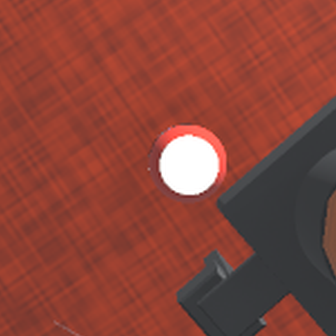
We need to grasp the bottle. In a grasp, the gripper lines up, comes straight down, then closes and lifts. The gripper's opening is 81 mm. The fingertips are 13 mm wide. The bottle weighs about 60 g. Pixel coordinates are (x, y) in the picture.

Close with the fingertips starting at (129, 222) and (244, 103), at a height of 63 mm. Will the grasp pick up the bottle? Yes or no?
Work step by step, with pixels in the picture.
Way in: clear.
The fingers overlap it by 21 mm from their tips.
Width at the pads: 32 mm
Once gripped, the pads press on it about 25° from head-on.
Weight: about 60 g
Center of mass: (186, 162), 1 mm horizontally from the middle of where it's gripped
The pads can hold that.
Answer: Yes
